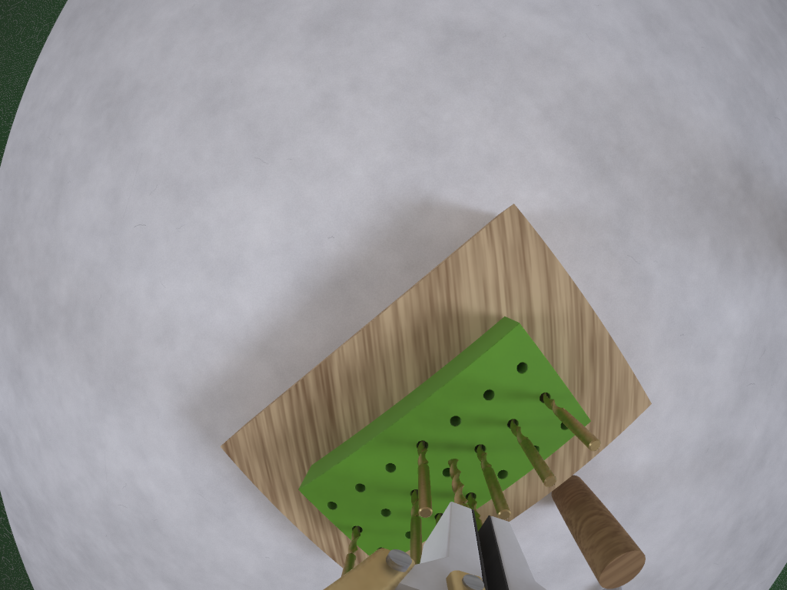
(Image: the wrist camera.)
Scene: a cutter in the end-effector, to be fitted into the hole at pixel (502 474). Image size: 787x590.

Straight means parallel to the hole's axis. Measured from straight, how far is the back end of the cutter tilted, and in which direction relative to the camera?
4°, toward the camera

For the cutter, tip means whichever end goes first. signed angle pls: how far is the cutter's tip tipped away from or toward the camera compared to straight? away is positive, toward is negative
+4°

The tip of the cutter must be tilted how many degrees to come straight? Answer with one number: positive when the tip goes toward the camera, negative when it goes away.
+4°

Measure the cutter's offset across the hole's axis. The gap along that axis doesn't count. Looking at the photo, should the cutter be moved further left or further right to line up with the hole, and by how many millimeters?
Further right, 18.6 mm

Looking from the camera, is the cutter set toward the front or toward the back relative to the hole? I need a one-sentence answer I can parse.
It is set toward the front.
